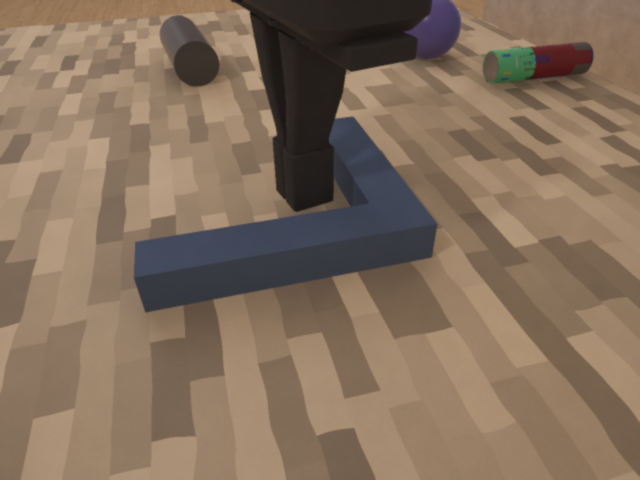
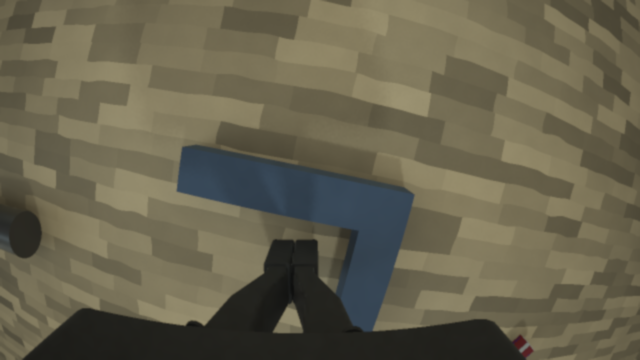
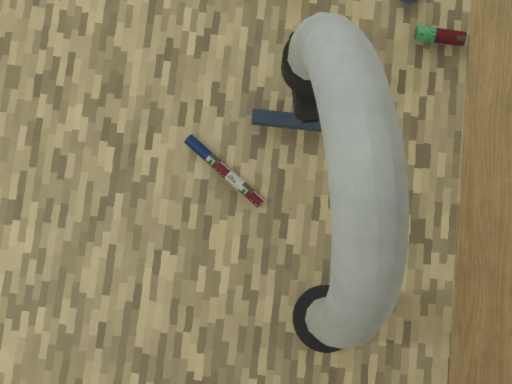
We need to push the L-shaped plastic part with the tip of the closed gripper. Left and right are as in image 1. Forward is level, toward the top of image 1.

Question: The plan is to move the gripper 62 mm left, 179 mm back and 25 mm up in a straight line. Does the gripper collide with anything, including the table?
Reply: Yes
